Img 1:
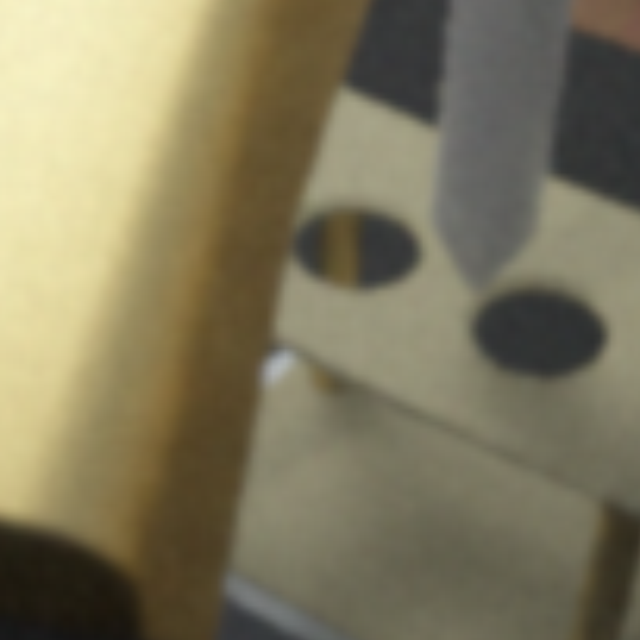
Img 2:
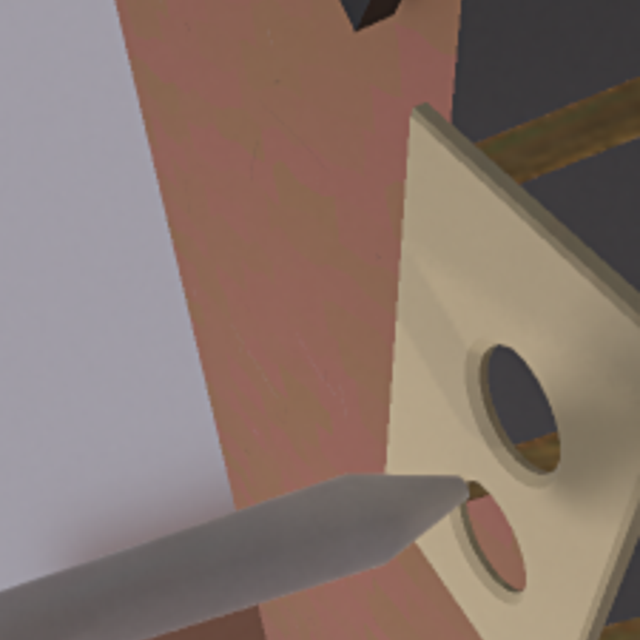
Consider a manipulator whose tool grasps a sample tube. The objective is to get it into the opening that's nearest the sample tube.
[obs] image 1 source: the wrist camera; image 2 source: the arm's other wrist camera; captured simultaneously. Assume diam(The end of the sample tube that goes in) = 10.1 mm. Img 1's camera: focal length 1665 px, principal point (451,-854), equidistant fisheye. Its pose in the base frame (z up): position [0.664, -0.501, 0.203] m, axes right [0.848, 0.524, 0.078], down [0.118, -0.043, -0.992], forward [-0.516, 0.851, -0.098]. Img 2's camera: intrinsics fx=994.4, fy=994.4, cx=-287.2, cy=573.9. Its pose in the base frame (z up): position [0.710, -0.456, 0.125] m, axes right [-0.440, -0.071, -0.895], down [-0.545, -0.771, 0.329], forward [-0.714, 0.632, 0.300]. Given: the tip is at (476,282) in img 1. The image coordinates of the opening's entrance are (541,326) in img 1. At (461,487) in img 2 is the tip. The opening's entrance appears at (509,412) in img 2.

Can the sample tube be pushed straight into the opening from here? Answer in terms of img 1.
No. Shift the sample tube 6.7 mm right. Then guide it straight in.
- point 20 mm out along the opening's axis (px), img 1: (564,180)
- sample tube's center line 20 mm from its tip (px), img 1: (495,133)
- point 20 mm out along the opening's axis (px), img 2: (286,487)
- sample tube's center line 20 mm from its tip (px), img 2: (251,555)
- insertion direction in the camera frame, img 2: [0.90, -0.33, -0.30]
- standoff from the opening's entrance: 4.6 mm
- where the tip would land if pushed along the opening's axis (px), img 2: (514,470)
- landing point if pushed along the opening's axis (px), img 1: (471,313)
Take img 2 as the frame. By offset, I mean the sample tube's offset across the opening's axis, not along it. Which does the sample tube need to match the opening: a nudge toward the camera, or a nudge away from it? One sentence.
It needs a nudge toward the camera.
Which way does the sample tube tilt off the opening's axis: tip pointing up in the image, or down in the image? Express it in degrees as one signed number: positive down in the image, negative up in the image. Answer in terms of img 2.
-0.5
